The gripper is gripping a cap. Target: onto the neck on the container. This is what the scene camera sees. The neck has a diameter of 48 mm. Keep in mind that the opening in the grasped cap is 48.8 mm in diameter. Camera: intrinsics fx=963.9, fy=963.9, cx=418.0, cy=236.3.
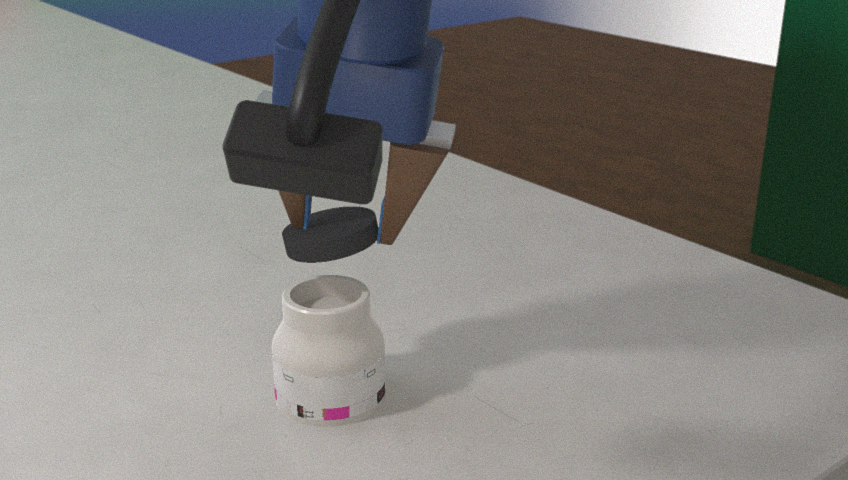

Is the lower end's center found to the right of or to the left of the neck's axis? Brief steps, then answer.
Lower end at (333, 243), neck at (326, 292)
Gap along the axis ≈ 21.5 mm
Pushed straight on, it lands at (334, 278)
Its miss has a component of 9.1 px to the right
Scale that way ≈ 1.82 px/mm
Offset = 9.1 / 1.82 = 5.0 mm
Final answer: Right
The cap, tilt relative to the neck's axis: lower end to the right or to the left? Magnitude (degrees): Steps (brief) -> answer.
Lower end at (333, 243)
10 mm back along its center line: (329, 226)
If it were straight, that would be at (332, 226)
The difference has a component of 3.1 px to the left
At about 1.83 px/mm, that's 3.1 / 1.83 = 1.7 mm
Its rear end leans asin(1.7 / 10) = 10° that way, so its lower end points to the right
Final answer: 10 degrees right
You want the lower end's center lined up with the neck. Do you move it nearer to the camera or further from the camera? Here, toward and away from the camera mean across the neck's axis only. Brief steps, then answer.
Lower end at (333, 243), neck at (326, 292)
Gap along the axis ≈ 21.5 mm
Pushed straight on, it lands at (334, 278)
Its miss has a component of 14.0 px further from the camera
Scale that way ≈ 0.78 px/mm
Offset = 14.0 / 0.78 = 17.9 mm
Final answer: Nearer
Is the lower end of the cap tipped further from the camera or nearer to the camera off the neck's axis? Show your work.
Lower end at (333, 243)
10 mm back along its center line: (329, 226)
If it were straight, that would be at (332, 226)
The difference has a component of 0.3 px further from the camera
At about 0.68 px/mm, that's 0.3 / 0.68 = 0.4 mm
Its rear end leans asin(0.4 / 10) = 2° that way, so its lower end points nearer to the camera
Final answer: Nearer
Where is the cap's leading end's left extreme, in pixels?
(286, 252)
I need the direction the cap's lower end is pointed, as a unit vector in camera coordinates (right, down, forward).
[0.18, 0.92, 0.36]
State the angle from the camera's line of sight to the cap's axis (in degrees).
70
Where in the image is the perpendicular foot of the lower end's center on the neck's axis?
(324, 256)
